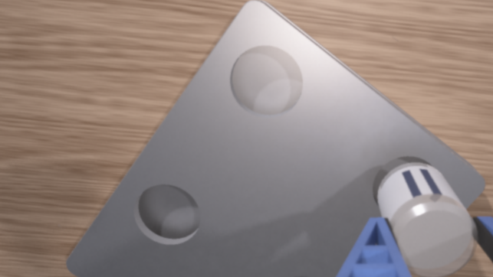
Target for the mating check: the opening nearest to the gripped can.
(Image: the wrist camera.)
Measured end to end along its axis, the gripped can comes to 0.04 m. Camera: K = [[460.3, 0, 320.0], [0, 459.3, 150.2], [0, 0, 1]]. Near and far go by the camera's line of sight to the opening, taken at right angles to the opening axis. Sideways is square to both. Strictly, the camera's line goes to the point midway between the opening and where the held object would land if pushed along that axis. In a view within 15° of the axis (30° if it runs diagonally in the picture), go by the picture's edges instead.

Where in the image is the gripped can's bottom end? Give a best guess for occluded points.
x=412, y=193
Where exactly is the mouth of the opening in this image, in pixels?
x=406, y=188
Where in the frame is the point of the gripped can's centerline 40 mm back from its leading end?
x=435, y=244
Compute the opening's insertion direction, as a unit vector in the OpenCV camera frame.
[0.00, -0.31, 0.95]
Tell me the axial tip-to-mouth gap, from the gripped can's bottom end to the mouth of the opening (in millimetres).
15.1 mm
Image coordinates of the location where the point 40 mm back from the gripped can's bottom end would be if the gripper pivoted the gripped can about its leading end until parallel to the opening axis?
x=435, y=243
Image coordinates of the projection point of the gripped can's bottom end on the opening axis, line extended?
x=413, y=202
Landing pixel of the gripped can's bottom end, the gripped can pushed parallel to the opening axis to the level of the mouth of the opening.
x=405, y=179
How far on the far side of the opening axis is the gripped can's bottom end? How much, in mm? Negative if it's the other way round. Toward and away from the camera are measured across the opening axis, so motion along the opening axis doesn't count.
-3.8
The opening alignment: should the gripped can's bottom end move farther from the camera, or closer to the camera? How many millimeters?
farther, 3.8 mm
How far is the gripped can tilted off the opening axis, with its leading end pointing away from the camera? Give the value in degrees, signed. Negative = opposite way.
0
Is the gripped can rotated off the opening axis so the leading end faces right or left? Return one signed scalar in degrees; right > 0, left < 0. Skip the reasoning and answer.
0
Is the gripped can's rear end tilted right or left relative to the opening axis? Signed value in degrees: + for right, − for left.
0
